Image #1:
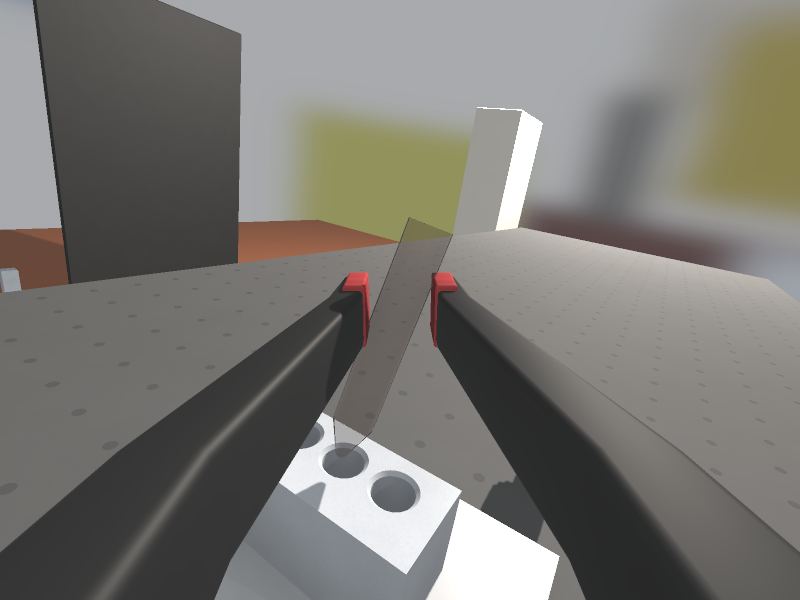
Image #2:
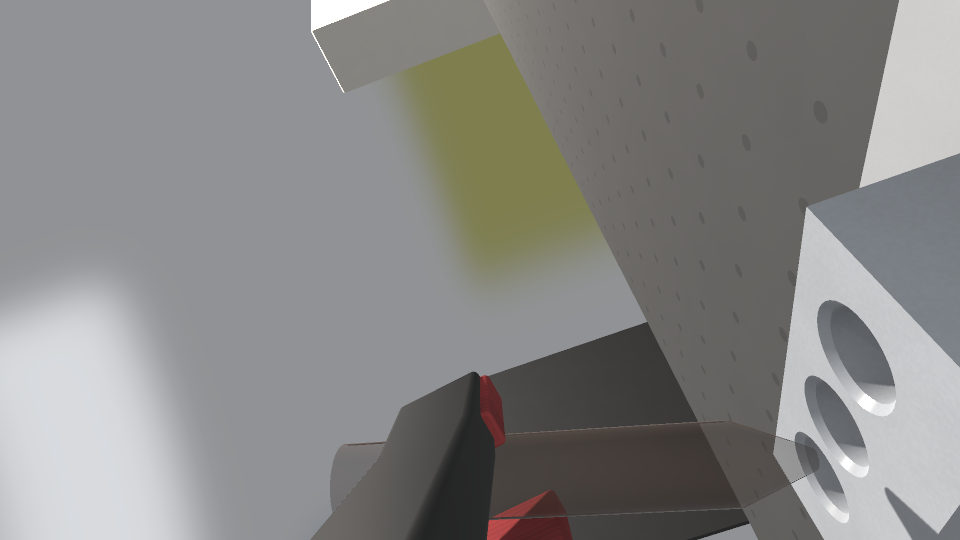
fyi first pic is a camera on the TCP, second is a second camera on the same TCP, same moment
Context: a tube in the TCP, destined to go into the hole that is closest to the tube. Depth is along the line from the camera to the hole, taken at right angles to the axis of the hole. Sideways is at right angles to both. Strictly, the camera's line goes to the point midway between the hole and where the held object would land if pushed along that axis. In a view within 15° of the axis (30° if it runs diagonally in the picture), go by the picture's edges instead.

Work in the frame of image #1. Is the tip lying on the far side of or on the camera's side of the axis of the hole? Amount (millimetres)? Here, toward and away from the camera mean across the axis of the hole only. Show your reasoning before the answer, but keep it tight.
Image #1: tip at (340, 454), hole at (343, 459)
Image #2: tip at (814, 458), hole at (834, 425)
Let g be the gap along the axis, d the offset away from image #1's camera, and s the offset to the right in image #1
s ≈ -1.4 mm
In image #1 it looks 1.6 mm out along the axis: 0.75 g + 0.66 d = 1.6
In image #2 it looks 5.3 mm out along the axis: 0.94 g + 0.28 d - 0.18 s = 5.3
Solving: g = 7.0 mm, d = -5.6 mm
Answer: 5.6 mm to the camera's side
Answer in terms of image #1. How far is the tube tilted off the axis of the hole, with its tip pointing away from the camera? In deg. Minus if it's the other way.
-5
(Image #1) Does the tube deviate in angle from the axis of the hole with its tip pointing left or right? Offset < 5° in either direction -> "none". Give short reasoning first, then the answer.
Tip at (340, 454)
50 mm back along its center line: (391, 326)
If it were straight, that would be at (356, 323)
The difference has a component of 35.6 px right
At about 3.14 px/mm, that's 35.6 / 3.14 = 11.3 mm
Its back end leans asin(11.3 / 50) = 13° that way, so its tip points left
Answer: left
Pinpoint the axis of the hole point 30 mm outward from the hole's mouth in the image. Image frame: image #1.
(352, 389)
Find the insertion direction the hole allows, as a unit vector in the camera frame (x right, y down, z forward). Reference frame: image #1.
[-0.15, 0.94, 0.32]
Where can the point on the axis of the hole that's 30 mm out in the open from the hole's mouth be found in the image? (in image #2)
(674, 476)
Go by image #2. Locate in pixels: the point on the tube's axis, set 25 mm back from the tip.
(666, 466)
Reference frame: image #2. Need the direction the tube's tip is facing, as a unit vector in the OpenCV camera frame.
[0.99, -0.10, -0.12]
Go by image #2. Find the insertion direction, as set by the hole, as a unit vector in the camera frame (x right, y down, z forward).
[0.94, -0.33, -0.07]
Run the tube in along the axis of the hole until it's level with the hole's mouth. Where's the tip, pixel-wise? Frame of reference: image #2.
(854, 446)
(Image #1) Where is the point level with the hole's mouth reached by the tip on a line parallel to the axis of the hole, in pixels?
(338, 470)
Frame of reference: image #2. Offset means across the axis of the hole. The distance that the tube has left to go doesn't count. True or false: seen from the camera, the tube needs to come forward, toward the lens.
False
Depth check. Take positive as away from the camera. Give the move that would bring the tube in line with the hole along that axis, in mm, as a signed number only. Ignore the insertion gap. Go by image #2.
+3.8
